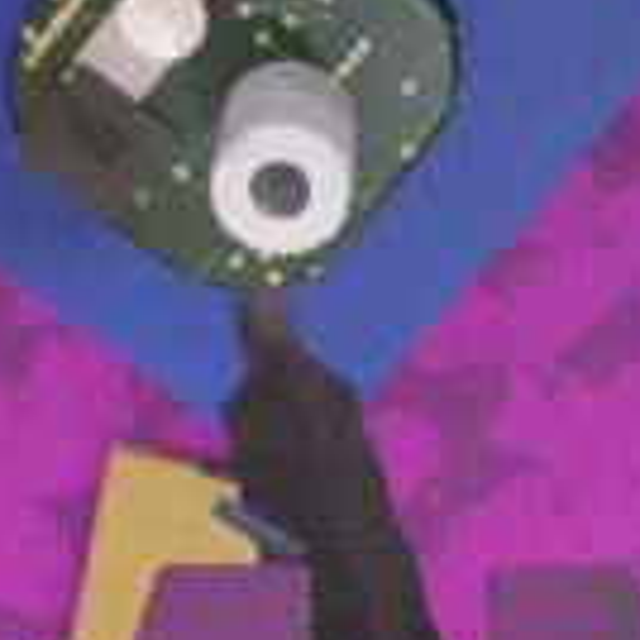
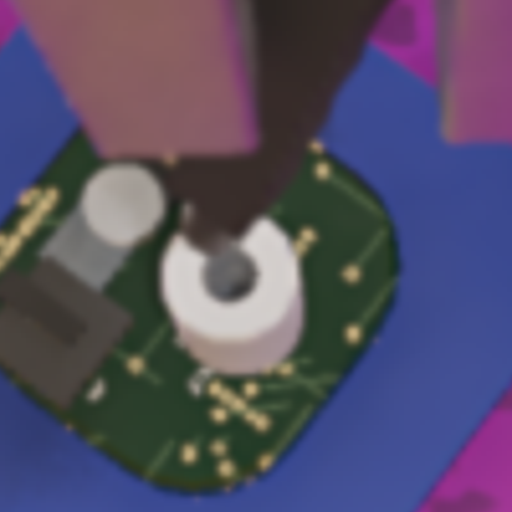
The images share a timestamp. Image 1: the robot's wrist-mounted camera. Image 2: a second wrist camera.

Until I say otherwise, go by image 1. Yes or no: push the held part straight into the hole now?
No. Tilt the held part's rear end 10.2 deg to the left, pivoting on its leading end. Move the held part 1.4 mm nearer to the camera. Then push it straight in.
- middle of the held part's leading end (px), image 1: (261,313)
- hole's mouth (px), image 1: (279,191)
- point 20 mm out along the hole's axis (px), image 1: (266,284)
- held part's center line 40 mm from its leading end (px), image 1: (337,566)
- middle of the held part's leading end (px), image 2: (208,228)
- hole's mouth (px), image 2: (229,274)
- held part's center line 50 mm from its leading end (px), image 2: (302,23)
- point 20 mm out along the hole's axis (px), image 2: (214,218)
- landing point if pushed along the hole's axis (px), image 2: (226,290)
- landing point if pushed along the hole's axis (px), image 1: (276,206)
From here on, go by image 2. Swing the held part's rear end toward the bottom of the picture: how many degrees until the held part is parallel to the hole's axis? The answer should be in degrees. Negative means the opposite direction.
+0.1
